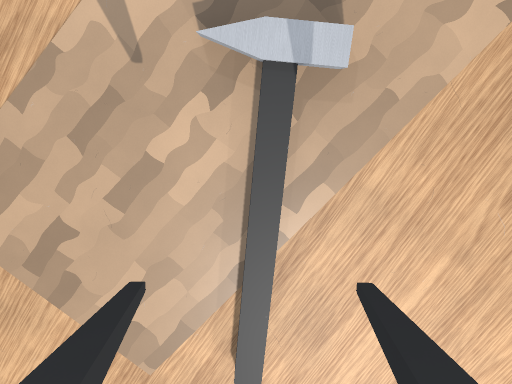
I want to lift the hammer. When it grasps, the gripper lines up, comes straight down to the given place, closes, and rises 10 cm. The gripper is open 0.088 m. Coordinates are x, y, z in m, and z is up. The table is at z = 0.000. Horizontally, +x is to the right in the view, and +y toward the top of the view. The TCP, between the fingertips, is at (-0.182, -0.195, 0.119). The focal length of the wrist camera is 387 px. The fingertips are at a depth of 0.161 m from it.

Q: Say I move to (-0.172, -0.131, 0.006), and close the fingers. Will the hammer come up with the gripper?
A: Yes
